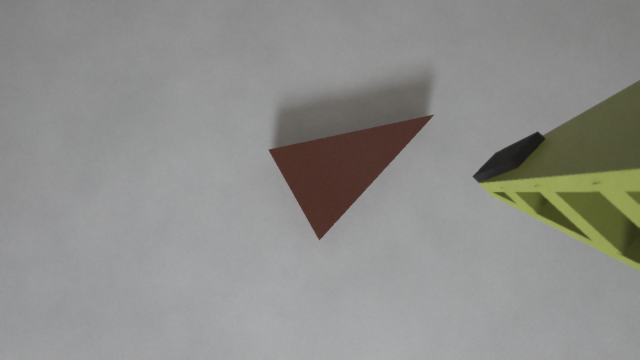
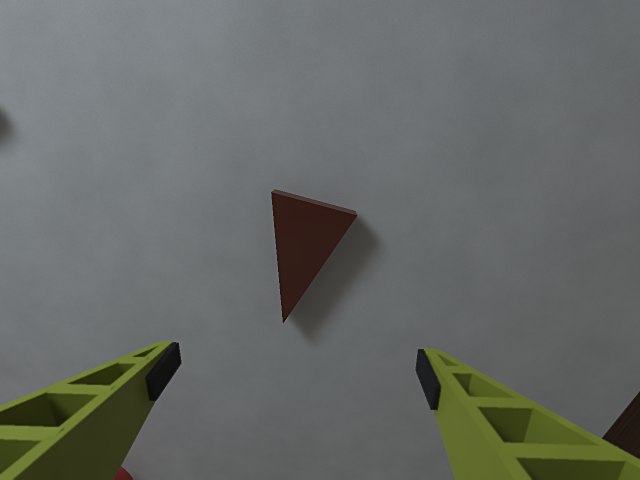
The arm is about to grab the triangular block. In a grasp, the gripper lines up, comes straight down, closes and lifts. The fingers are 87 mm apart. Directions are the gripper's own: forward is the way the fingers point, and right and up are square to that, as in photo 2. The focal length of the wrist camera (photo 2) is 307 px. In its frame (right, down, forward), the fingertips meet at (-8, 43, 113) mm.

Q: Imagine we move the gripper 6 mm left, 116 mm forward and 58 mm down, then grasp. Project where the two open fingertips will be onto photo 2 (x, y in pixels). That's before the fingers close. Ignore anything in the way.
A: (250, 319) and (360, 322)

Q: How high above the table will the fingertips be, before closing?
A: 5 mm

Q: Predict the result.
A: It's held firmly, and lifts cleanly.
